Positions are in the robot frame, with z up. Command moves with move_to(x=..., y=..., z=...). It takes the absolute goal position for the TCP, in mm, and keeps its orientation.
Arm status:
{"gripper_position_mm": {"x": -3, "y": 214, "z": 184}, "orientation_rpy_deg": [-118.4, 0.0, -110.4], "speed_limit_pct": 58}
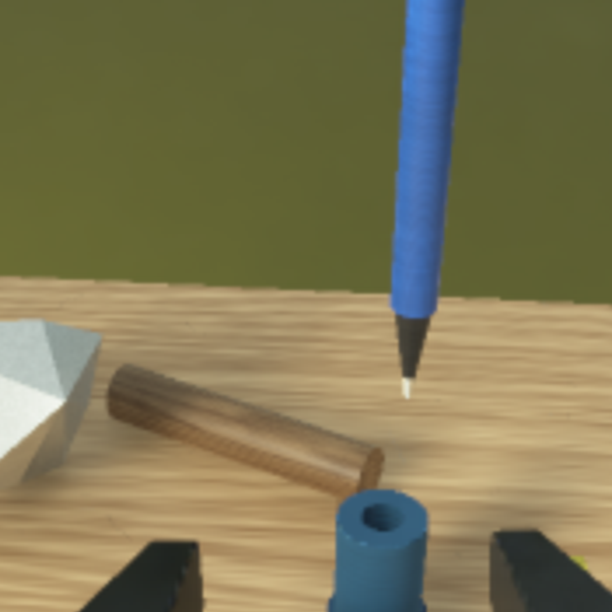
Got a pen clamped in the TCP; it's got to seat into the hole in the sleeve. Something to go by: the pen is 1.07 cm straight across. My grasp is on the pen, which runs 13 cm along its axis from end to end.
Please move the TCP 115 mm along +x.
move_to(x=112, y=214, z=184)
